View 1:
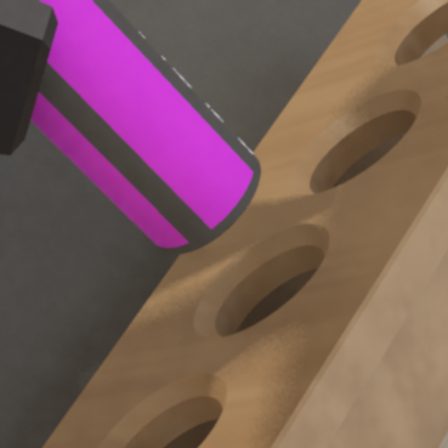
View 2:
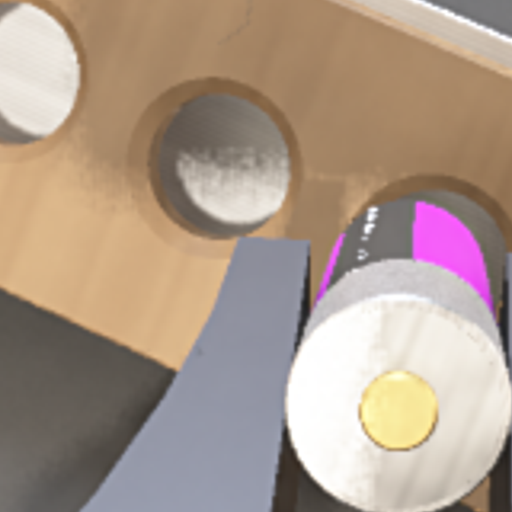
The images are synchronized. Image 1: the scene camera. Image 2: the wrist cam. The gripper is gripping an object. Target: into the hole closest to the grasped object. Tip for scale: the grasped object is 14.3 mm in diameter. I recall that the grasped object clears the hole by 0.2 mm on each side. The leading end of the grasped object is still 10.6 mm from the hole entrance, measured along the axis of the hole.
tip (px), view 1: (209, 205)
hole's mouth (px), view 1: (260, 280)
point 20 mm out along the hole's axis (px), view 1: (152, 145)
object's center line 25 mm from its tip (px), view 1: (60, 50)
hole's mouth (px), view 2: (431, 266)
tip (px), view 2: (406, 277)
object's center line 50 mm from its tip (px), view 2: (398, 408)
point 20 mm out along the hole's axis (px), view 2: (394, 301)
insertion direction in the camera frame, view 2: [0.19, -0.11, 0.98]
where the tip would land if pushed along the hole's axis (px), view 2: (425, 260)
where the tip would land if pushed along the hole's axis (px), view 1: (265, 275)
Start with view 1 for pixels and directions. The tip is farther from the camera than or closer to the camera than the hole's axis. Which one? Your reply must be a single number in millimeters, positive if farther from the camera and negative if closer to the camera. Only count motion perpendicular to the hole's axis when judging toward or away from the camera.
0
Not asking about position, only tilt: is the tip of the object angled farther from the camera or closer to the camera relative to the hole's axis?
farther
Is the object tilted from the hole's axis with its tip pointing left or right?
right
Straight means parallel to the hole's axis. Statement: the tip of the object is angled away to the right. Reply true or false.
true
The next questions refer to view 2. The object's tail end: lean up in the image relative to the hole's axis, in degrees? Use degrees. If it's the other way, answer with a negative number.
0
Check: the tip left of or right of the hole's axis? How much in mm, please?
left, 1 mm
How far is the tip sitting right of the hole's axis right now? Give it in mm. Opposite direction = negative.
-1
